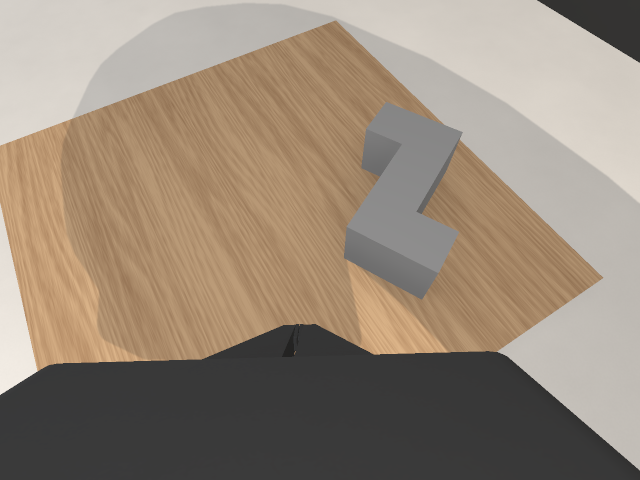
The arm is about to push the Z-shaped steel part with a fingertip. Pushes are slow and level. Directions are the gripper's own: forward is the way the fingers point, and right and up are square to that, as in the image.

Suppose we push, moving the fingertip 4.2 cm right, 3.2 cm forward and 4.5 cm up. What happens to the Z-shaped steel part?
It slides along with almost no turn.

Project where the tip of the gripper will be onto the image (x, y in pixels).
(384, 219)

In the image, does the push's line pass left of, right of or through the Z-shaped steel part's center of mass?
Through it

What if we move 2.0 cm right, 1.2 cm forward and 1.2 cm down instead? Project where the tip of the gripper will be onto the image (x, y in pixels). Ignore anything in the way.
(344, 345)

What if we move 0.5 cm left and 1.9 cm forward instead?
(292, 316)

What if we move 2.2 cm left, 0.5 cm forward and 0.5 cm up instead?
(250, 316)

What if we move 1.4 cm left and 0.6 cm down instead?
(268, 343)

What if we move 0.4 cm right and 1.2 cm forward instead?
(310, 321)

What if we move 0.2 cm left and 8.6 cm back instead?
(270, 473)

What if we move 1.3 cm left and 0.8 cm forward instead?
(271, 325)
